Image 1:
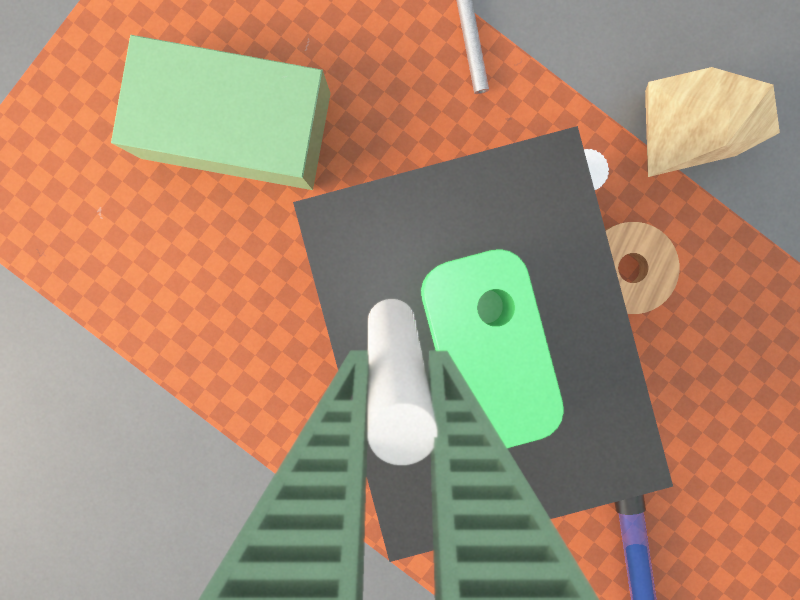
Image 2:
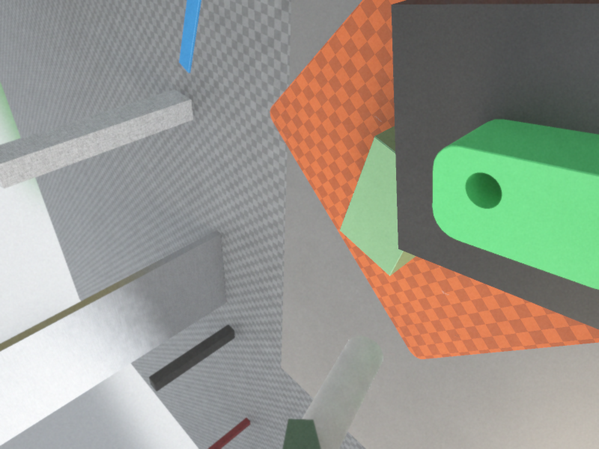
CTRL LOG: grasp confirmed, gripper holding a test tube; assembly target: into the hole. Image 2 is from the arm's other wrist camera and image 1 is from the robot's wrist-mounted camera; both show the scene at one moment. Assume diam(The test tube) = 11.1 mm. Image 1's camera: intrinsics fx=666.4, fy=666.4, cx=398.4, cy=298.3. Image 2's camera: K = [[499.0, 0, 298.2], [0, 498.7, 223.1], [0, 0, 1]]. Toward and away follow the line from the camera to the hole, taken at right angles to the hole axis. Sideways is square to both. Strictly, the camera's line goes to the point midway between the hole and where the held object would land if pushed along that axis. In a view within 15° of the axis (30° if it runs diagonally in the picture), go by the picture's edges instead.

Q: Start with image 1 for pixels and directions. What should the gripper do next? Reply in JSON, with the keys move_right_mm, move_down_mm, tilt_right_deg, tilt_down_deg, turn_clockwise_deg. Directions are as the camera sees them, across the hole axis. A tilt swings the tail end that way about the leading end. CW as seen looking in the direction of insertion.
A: {"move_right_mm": 32.0, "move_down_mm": -1.9, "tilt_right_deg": -3, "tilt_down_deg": -18, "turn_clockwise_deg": 0}

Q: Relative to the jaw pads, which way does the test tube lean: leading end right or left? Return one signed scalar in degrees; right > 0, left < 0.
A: -2.6
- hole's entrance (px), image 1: [496, 307]
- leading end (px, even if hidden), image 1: [391, 319]
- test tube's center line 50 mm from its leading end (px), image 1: [401, 422]
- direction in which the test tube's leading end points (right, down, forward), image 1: [-0.04, -0.31, 0.95]
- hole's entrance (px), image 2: [483, 190]
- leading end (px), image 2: [366, 349]
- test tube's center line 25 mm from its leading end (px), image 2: [328, 419]
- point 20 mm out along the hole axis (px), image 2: [445, 218]
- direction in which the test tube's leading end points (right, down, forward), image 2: [0.48, -0.52, 0.71]
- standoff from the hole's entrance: 48.8 mm
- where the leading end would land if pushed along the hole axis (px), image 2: [459, 268]
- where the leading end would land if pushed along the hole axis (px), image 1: [393, 313]
